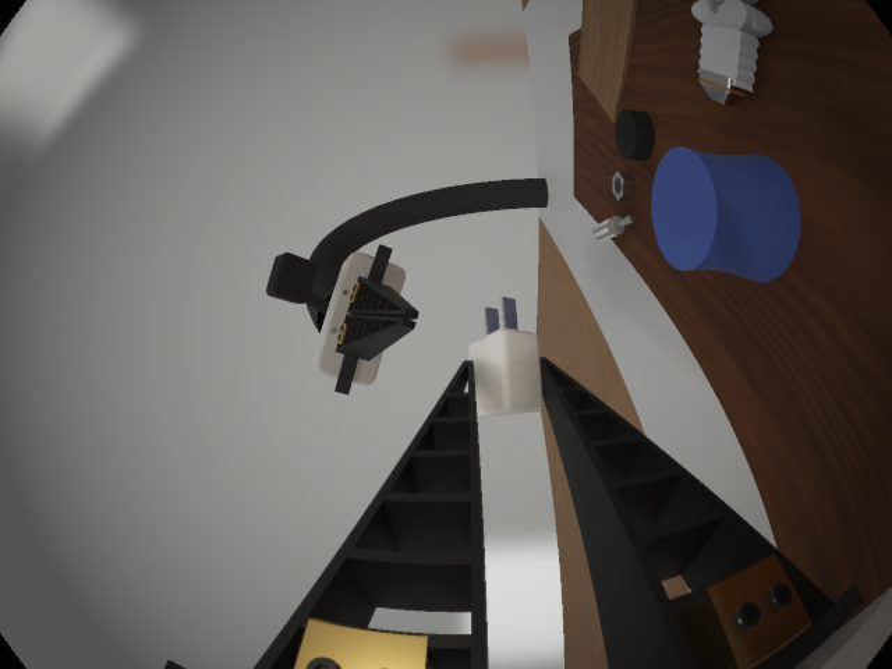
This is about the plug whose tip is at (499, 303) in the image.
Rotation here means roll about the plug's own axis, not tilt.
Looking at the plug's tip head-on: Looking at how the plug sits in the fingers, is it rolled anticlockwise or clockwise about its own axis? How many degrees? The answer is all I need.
30° anticlockwise
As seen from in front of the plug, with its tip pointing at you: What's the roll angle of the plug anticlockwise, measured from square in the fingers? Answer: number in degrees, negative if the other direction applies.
30
